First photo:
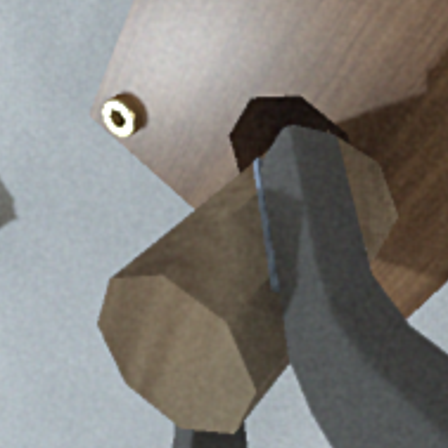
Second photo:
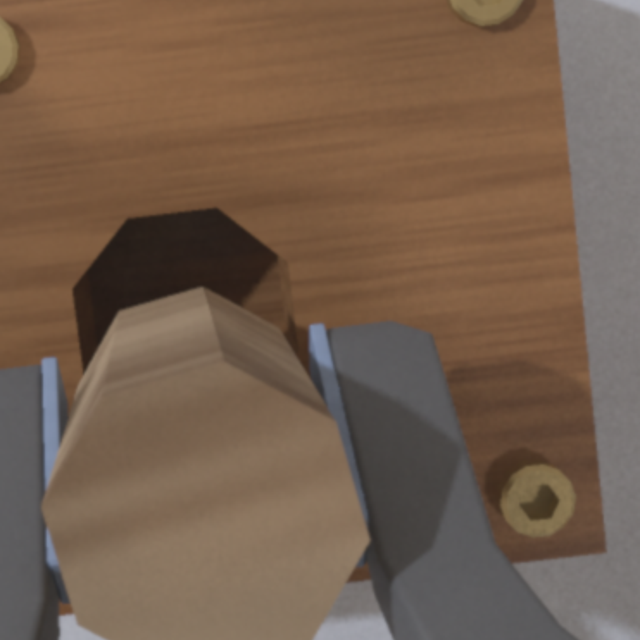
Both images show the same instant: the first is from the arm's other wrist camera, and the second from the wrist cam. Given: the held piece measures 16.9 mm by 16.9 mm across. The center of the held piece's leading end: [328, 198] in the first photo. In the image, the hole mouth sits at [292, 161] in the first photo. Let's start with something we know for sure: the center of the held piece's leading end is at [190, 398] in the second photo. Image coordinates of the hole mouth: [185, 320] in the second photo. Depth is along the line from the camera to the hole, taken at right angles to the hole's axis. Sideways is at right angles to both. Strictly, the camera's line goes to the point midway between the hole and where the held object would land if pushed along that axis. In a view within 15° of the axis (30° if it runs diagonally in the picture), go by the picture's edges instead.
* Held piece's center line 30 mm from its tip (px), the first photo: [184, 342]
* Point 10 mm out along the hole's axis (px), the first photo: [248, 199]
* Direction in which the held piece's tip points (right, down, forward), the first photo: [0.53, -0.40, 0.75]
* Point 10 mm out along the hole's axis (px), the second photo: [184, 341]
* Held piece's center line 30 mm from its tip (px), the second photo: [204, 512]
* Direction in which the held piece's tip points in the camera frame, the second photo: [-0.02, -0.09, 1.00]
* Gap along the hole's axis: 0 mm
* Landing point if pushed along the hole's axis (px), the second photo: [190, 397]
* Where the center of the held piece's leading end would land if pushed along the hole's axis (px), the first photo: [329, 196]
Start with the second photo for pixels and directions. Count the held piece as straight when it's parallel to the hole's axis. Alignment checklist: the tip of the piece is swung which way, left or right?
left
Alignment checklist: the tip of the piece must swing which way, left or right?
right
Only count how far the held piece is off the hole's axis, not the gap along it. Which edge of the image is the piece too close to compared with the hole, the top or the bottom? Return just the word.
bottom
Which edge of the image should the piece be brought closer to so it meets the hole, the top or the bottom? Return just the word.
top
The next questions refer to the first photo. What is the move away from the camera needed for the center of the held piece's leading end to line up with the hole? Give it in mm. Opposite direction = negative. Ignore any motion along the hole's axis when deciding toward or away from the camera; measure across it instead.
1
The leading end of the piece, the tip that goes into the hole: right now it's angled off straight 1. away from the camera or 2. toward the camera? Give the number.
1
